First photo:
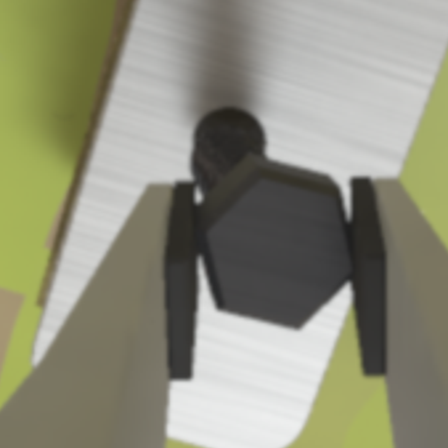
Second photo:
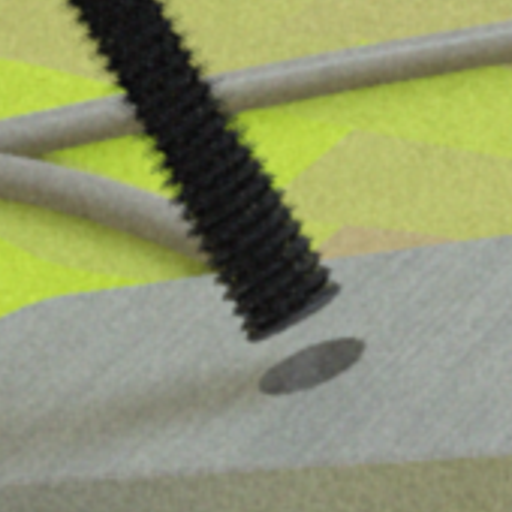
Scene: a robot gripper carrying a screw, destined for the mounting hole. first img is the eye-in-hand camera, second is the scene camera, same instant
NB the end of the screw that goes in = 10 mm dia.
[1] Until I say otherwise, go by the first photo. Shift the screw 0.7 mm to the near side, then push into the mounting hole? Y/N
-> No. Swing the screw's tail end 7° left and 11° to the far side, pivoting on its tip. Then make that move, and slide it straight in.
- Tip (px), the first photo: (225, 160)
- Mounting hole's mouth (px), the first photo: (229, 142)
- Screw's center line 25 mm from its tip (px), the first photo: (247, 197)
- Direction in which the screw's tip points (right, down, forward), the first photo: [-0.13, -0.17, 0.98]
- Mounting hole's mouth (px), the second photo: (311, 366)
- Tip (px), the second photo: (295, 316)
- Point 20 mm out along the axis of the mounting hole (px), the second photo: (226, 166)
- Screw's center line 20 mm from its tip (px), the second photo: (182, 119)
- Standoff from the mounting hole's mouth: 5.1 mm
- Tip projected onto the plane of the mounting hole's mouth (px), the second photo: (316, 366)
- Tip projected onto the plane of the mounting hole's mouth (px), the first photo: (225, 147)
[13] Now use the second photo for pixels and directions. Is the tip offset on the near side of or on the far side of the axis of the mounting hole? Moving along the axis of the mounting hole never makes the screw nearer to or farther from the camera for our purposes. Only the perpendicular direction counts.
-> Near side
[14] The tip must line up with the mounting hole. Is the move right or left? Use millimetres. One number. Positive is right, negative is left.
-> -0.4
